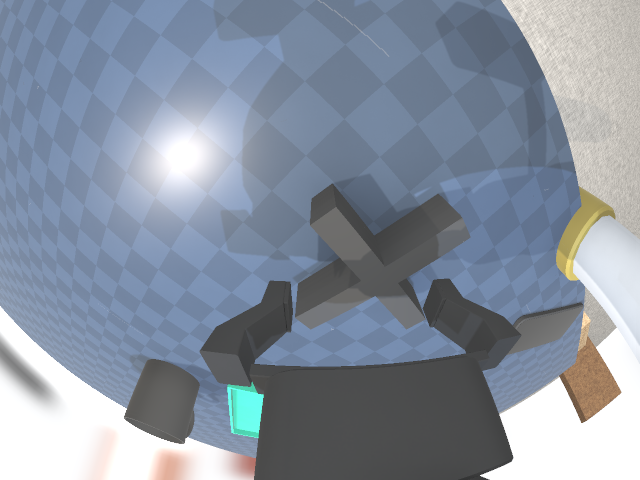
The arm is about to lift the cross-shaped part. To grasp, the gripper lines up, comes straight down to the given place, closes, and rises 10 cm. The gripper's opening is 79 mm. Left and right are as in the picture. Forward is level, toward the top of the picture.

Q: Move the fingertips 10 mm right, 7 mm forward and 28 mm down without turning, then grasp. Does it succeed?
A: Yes
